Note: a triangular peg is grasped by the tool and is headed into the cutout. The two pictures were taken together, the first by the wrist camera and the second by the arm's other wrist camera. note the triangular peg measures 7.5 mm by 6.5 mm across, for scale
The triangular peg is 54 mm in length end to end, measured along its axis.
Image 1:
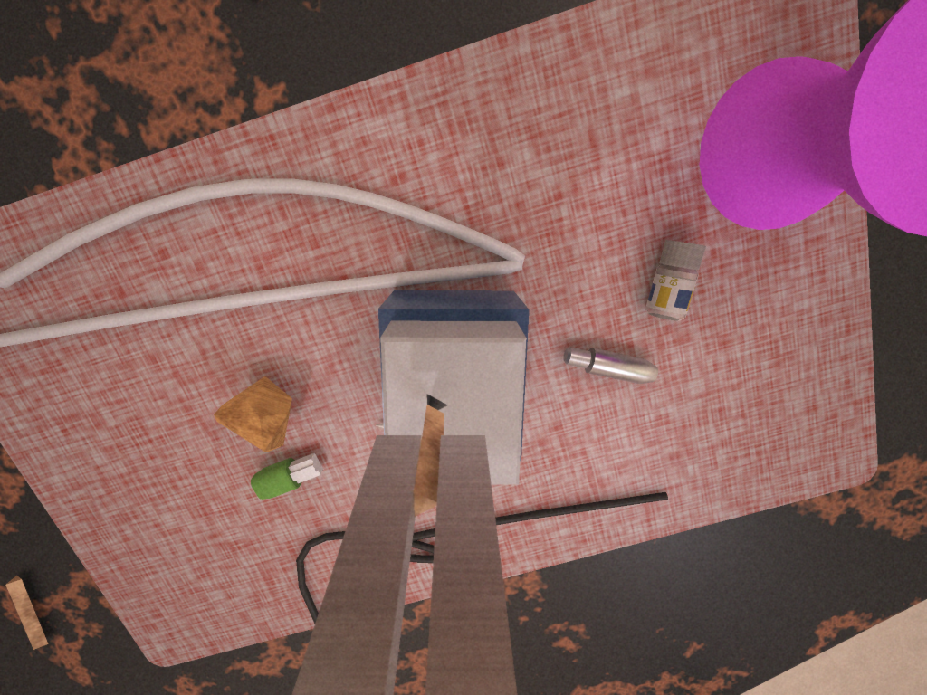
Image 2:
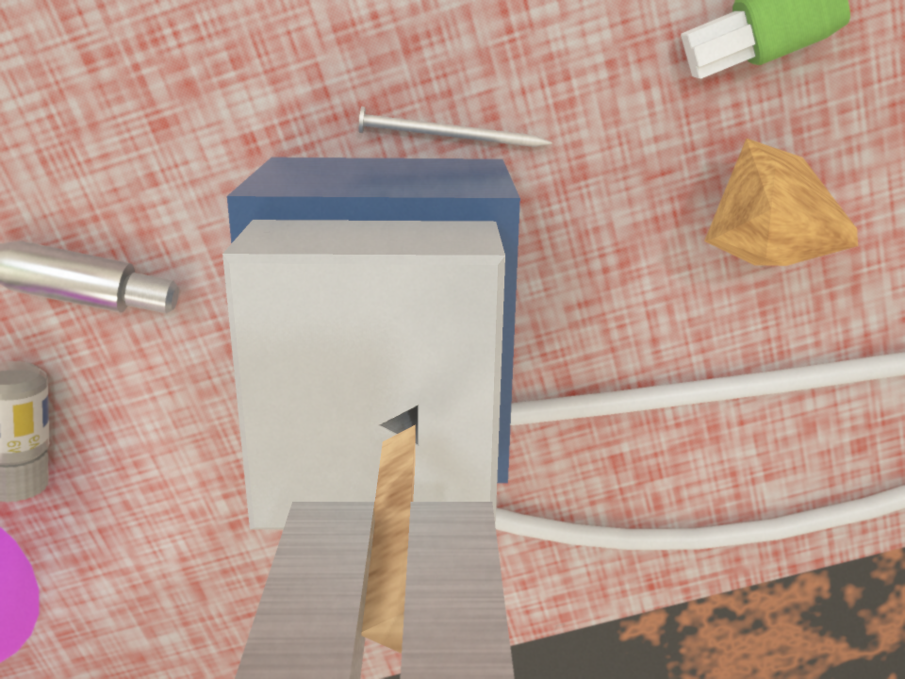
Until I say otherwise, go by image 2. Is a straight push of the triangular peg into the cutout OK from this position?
Yes. It's lined up and straight, so push it straight in.
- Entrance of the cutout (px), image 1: (434, 405)
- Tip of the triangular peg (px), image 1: (432, 413)
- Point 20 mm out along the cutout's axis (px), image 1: (431, 428)
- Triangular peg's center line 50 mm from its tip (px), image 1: (423, 495)
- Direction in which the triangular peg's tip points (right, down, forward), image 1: [-0.02, -0.28, 0.96]
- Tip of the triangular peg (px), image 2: (404, 441)
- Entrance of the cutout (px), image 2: (405, 425)
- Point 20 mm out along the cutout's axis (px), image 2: (401, 476)
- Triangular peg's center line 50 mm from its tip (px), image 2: (390, 615)
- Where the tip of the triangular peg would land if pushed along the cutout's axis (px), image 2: (405, 424)
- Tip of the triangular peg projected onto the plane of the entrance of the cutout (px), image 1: (433, 405)
